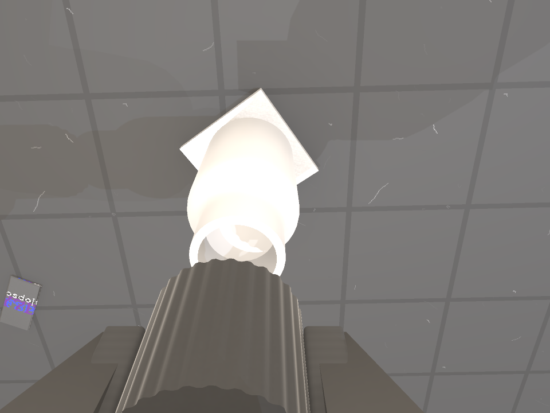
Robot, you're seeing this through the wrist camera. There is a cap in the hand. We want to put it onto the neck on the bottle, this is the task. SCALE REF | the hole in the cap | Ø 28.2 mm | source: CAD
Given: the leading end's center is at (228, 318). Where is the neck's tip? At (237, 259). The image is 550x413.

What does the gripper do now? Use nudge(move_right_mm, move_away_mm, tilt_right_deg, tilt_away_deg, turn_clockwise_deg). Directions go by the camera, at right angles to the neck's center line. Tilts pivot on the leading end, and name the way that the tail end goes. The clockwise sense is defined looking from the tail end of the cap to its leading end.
nudge(0.2, -0.2, 0, 0, 0)
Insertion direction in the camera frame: [0.00, -0.46, 0.89]
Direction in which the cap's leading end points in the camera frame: [0.00, -0.45, 0.89]
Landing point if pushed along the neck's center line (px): (236, 259)
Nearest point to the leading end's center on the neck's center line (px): (229, 318)
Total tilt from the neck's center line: 0°
